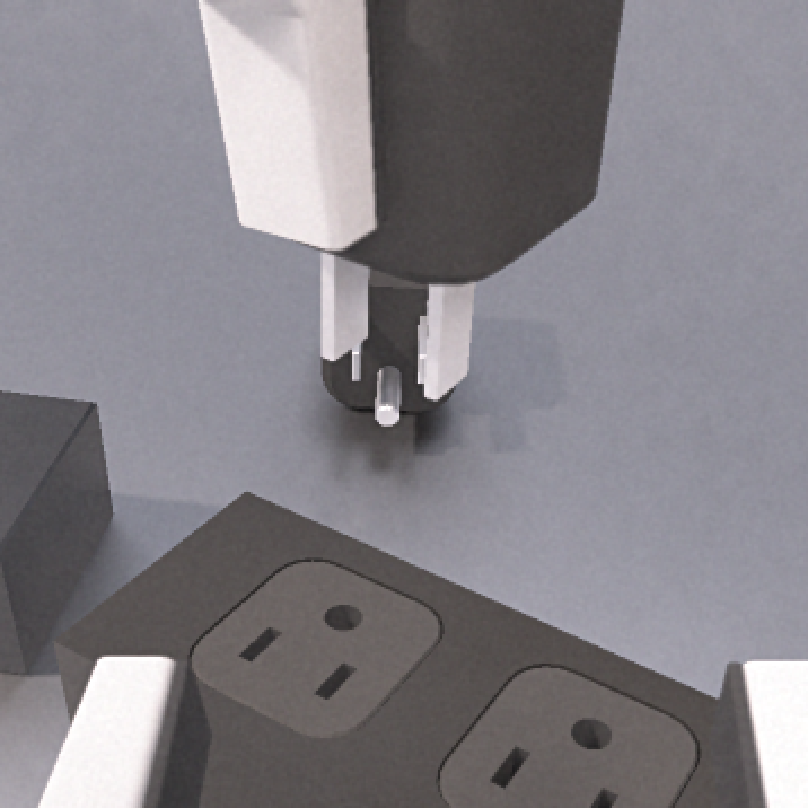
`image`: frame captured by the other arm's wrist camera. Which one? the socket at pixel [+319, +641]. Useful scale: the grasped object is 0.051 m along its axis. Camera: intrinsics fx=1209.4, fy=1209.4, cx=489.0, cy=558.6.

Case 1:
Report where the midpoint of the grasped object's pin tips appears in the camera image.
[420, 349]
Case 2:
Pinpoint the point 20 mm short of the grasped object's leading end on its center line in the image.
[429, 171]
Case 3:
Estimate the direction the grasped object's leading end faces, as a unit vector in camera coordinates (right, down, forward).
[-0.08, 0.76, 0.64]
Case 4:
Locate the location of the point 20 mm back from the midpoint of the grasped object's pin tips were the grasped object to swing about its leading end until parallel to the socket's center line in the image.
[429, 171]
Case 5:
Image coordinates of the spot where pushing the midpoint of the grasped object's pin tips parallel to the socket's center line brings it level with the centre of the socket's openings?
[402, 683]
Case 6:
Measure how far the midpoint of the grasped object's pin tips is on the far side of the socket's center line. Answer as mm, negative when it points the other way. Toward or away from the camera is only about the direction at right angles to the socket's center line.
-8.0
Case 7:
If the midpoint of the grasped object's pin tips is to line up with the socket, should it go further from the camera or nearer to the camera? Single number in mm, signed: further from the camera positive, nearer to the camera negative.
8.0
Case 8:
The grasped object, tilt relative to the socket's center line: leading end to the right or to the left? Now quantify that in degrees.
0.0 deg
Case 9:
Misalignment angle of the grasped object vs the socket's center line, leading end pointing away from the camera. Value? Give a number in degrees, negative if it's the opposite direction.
0.0
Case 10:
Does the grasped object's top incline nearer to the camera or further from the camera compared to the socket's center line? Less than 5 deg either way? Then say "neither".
neither
